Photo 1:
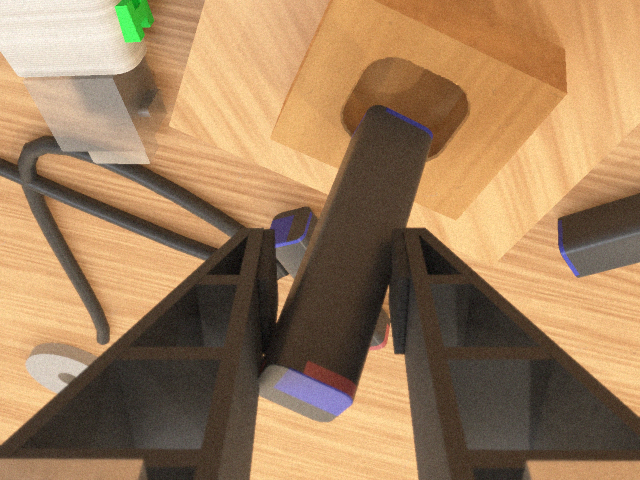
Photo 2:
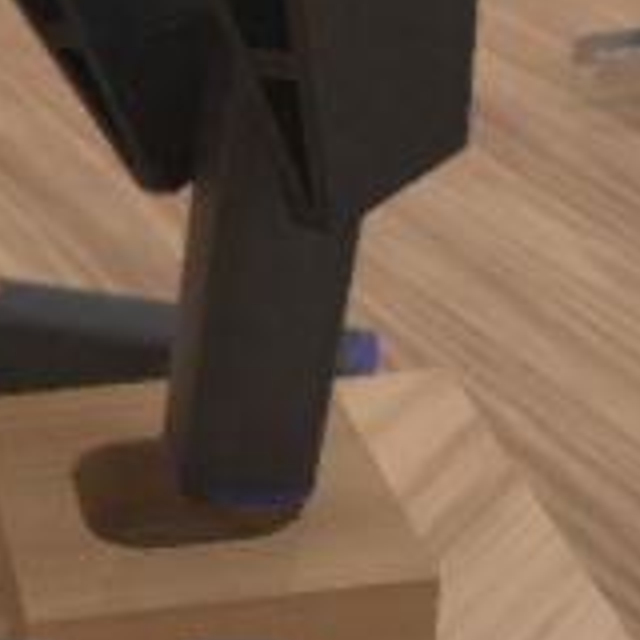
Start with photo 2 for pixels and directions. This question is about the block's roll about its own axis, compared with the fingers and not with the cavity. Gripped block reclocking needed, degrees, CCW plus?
+20.9°

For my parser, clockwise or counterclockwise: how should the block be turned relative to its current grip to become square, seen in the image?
counterclockwise

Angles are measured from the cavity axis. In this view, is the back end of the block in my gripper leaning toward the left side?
No

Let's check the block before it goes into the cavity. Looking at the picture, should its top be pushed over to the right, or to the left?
Left

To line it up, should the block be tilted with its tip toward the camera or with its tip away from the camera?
Tilt it 2.8° with its tip toward the camera.

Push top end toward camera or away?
away

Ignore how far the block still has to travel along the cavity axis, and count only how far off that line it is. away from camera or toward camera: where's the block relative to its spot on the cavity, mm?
away from camera, 1 mm

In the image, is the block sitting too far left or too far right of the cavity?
Right
